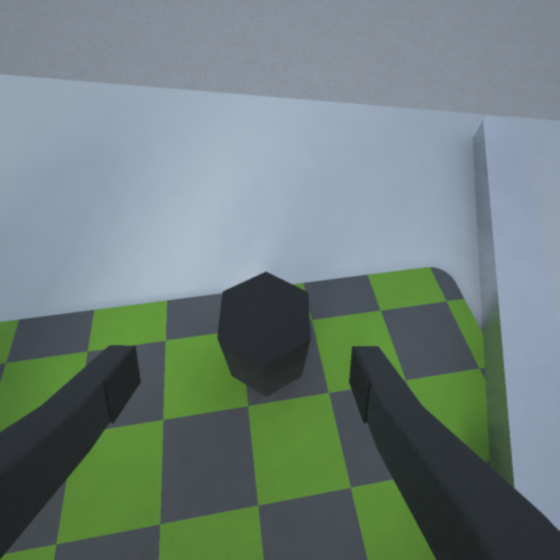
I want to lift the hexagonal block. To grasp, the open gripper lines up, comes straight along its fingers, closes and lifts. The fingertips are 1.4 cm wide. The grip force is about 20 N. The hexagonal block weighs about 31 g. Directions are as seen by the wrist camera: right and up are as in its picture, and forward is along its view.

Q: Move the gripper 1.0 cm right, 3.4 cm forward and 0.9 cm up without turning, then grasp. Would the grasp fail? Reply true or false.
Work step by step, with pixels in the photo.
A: Open fingertips: [195, 323] and [355, 323]
Their height above the table: 1.4 cm
Way in: clear.
The fingers overlap it by 3.9 cm from their tips.
Width at the pads: 3.0 cm
Once gripped, the pads press on it head-on.
Weight: about 31 g
Center of mass: [266, 338]
The pads can hold that.
Answer: false

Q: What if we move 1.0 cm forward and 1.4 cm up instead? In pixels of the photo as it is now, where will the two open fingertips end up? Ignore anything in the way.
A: [150, 317] and [344, 318]

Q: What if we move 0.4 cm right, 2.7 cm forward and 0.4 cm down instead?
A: [177, 358] and [346, 358]
